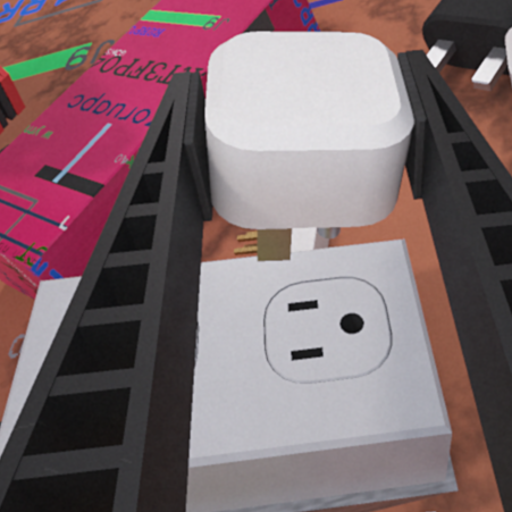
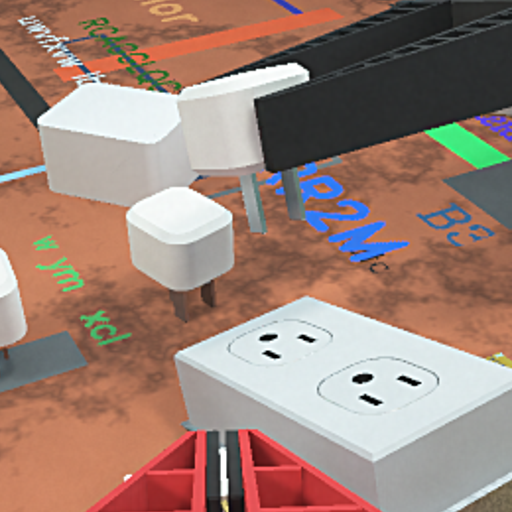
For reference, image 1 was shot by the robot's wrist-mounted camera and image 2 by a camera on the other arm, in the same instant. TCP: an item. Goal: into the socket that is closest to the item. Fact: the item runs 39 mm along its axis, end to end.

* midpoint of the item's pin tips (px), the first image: [298, 231]

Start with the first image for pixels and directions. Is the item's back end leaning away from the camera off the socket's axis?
no
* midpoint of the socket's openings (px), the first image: [326, 326]
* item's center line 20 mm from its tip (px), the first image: [303, 160]
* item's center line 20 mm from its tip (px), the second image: [253, 151]
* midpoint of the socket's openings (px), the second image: [279, 342]
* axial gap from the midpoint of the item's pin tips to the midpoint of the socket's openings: 35.9 mm

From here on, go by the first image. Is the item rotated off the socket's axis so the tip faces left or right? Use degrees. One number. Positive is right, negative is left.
-7
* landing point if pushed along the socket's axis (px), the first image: [311, 333]
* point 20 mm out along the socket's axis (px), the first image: [321, 273]
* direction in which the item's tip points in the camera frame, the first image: [-0.07, 0.75, 0.66]
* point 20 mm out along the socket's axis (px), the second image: [267, 278]
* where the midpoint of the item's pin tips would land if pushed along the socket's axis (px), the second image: [290, 343]

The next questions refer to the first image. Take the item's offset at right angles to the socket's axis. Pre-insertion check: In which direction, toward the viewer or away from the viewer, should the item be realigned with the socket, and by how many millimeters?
Away from the viewer, 1.2 mm
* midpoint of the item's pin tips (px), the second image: [268, 225]

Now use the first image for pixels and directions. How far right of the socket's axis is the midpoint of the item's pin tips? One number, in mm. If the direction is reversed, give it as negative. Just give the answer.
-3.8

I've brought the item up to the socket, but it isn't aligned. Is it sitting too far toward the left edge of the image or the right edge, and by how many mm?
The left edge, 3.8 mm

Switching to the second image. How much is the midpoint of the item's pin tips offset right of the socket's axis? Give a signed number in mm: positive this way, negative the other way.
3.0
